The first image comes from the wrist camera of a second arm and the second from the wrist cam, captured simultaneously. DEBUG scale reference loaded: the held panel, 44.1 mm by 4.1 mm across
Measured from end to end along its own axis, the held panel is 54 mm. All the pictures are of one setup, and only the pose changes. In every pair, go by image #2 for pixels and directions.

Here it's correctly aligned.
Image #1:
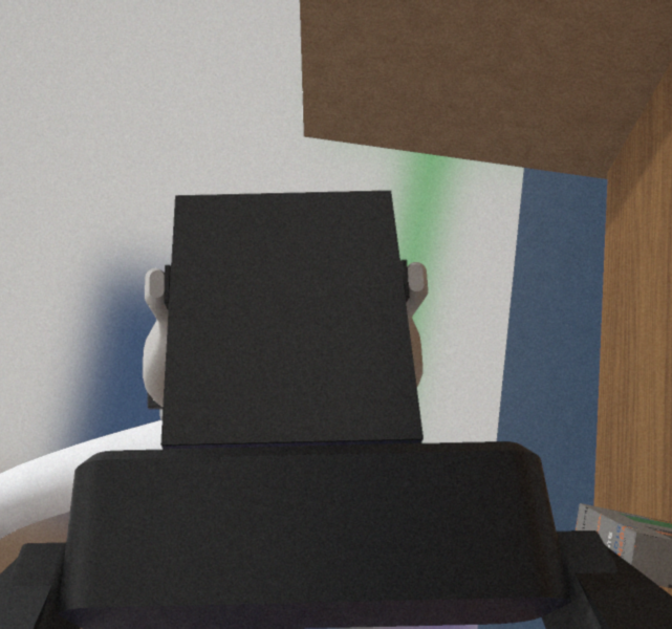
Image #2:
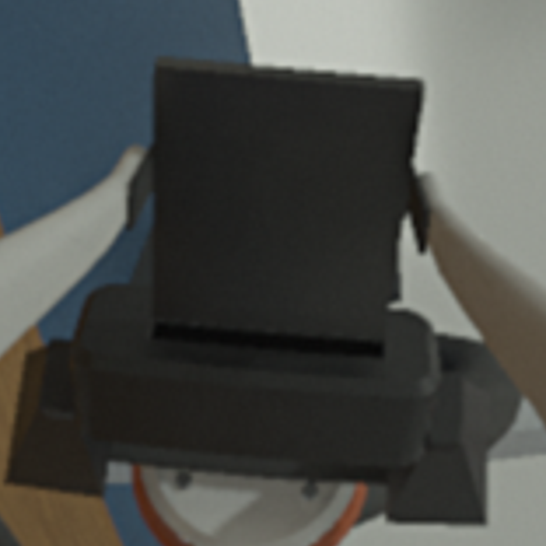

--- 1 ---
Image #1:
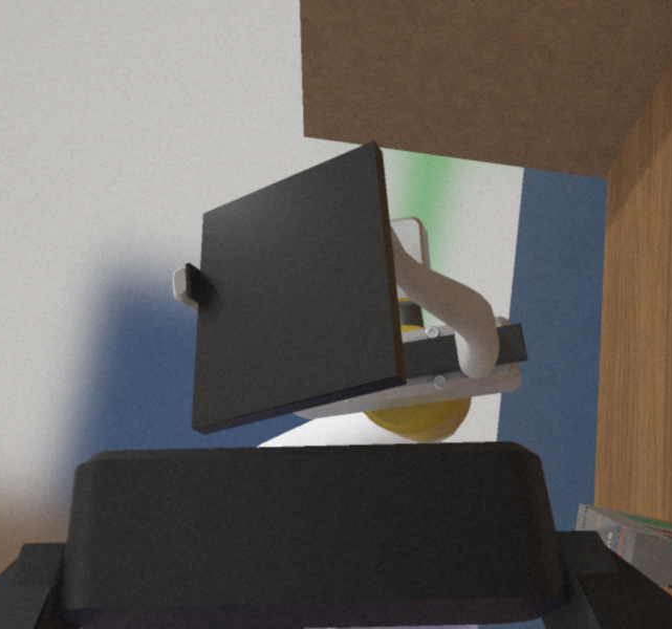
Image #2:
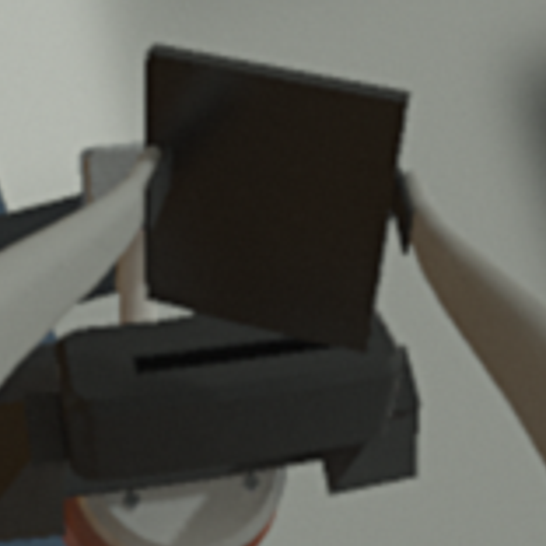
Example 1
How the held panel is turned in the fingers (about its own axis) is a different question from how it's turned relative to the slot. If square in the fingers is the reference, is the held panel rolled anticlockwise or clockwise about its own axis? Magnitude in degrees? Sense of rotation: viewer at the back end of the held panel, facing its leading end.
clockwise, 12.7°
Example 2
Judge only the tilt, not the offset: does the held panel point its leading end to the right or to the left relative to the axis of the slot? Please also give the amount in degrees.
right, 1.0°
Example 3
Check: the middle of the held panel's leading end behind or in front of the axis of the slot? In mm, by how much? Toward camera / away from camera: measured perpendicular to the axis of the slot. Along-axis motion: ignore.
in front, 7.0 mm
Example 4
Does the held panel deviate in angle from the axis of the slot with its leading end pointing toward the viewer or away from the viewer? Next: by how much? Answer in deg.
away, 0.4°
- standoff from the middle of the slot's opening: 14.6 mm

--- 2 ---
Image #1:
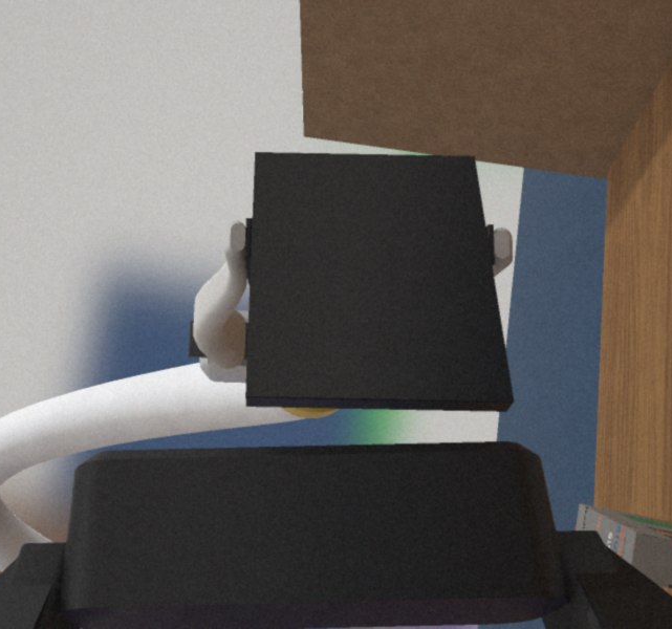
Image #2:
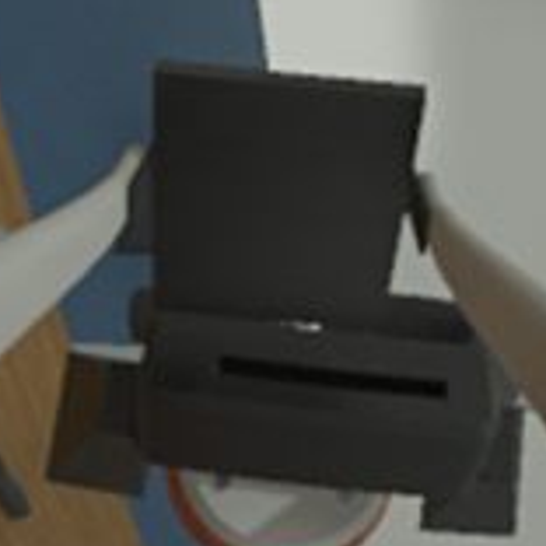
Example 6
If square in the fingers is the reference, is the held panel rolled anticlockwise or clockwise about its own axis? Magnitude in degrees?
clockwise, 0.1°
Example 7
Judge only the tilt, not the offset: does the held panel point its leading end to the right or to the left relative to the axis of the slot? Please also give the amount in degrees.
right, 2.1°
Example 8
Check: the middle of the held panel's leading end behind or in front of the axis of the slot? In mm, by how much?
behind, 4.5 mm
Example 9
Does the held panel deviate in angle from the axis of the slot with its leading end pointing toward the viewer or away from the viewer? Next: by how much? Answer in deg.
away, 0.4°
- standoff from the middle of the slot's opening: 9.4 mm

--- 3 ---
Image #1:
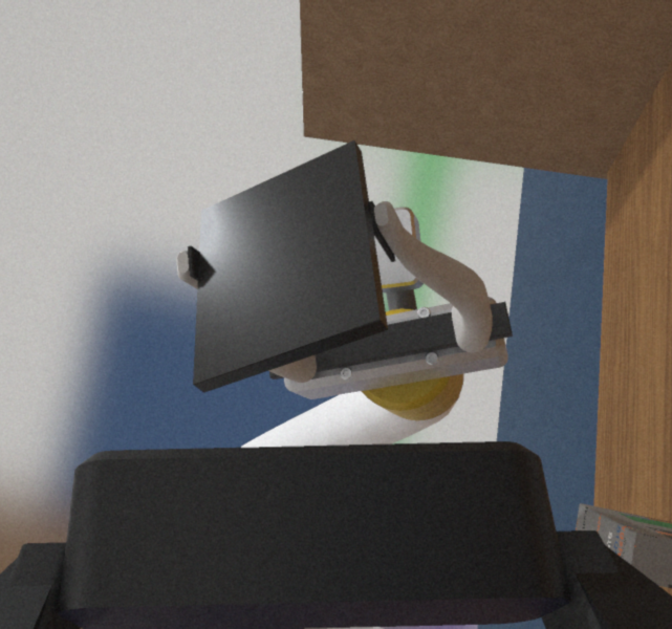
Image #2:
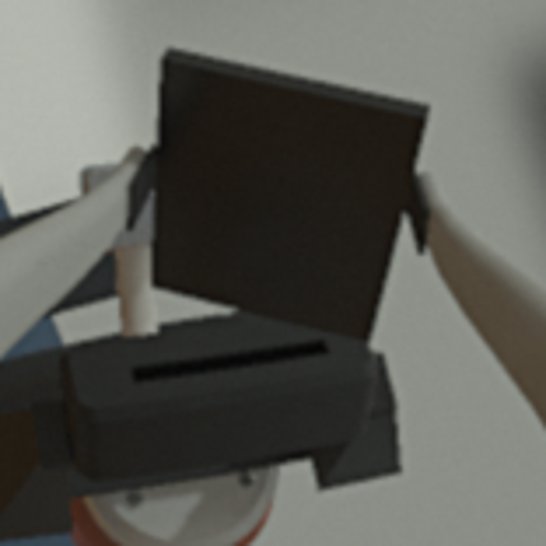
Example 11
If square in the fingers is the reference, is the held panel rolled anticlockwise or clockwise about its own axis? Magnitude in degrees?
clockwise, 9.7°
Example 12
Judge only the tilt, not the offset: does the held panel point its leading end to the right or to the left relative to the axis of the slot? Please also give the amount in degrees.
left, 2.5°
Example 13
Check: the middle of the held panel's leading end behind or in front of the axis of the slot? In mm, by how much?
in front, 16.1 mm
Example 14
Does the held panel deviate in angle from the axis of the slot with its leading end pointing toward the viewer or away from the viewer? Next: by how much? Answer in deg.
away, 6.8°
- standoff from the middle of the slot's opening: 29.9 mm

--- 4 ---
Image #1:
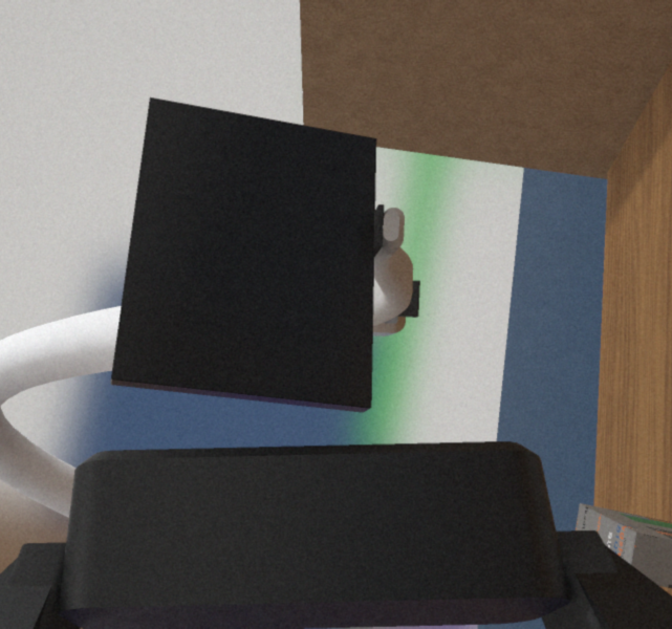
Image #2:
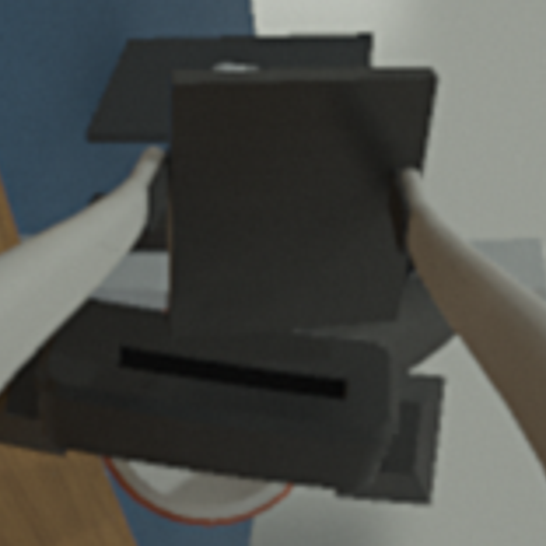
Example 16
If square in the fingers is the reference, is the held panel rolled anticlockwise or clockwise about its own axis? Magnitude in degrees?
anticlockwise, 13.3°
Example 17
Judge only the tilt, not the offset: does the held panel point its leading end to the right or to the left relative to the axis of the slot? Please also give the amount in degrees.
right, 5.8°
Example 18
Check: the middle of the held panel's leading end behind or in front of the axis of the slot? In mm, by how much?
behind, 5.9 mm
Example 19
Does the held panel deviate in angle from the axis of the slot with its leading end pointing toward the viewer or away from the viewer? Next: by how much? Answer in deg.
toward, 10.3°
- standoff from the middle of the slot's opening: 11.7 mm
